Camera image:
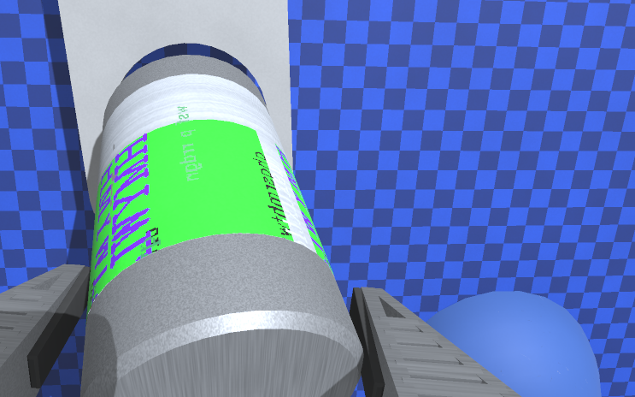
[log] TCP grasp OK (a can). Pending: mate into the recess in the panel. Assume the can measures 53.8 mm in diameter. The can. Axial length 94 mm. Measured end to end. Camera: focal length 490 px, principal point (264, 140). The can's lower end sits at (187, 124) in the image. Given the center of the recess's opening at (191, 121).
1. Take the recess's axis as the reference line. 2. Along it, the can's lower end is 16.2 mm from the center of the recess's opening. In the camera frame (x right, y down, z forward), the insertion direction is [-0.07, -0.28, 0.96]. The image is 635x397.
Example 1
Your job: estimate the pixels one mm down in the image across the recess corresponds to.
2.6

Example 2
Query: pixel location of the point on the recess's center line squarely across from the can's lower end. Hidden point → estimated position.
(187, 132)

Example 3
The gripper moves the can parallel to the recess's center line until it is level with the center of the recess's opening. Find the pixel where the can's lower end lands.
(191, 113)

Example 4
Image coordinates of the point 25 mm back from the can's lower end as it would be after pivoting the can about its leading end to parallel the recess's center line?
(180, 146)

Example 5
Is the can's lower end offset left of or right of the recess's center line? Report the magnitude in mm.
0 mm

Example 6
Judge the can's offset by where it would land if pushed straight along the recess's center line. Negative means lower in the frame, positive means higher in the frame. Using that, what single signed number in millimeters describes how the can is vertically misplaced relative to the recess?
+3 mm

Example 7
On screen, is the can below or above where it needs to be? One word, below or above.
above

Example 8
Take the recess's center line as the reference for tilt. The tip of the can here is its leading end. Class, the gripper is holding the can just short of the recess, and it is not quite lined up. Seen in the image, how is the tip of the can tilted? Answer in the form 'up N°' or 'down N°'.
up 20°

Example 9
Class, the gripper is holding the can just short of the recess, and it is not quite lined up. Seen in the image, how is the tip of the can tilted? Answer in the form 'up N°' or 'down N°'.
up 20°

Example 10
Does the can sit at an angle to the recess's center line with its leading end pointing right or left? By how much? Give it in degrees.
Left, 9 degrees

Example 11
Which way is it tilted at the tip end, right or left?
left
